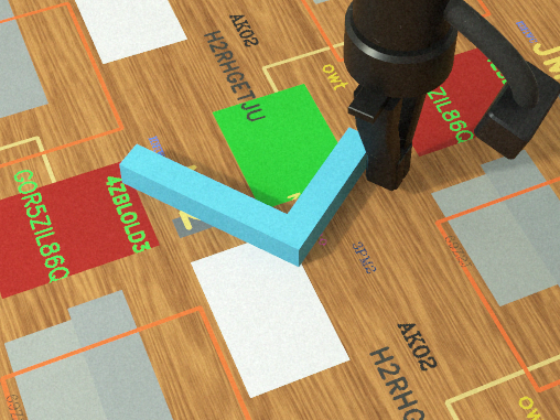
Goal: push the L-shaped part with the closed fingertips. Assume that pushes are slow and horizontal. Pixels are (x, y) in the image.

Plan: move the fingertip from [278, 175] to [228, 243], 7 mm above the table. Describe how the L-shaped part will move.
It slides along with almost no turn.
